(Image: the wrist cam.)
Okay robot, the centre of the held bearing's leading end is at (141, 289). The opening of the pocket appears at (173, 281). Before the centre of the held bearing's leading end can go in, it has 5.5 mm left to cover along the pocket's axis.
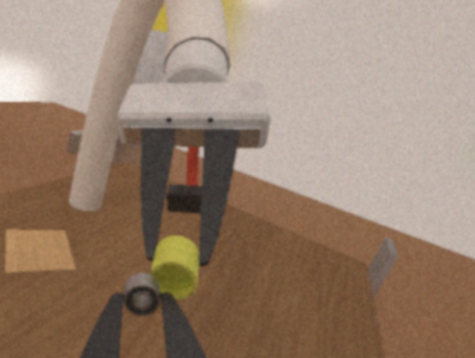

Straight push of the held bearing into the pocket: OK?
Not yet. Swing the held bearing's back end 10.2° to the left and 8.9° further from the camera, pivoting on its leading end. Move the held bearing 15 mm to the right and 5 mm nearer to the camera. Then push it straight in.
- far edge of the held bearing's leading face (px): (139, 304)
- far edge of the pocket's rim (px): (170, 295)
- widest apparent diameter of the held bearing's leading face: 36 px
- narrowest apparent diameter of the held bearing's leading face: 31 px
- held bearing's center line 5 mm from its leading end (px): (142, 295)
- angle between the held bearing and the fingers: 0.0°
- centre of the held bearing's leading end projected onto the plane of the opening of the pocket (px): (143, 281)
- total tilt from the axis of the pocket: 13.5°
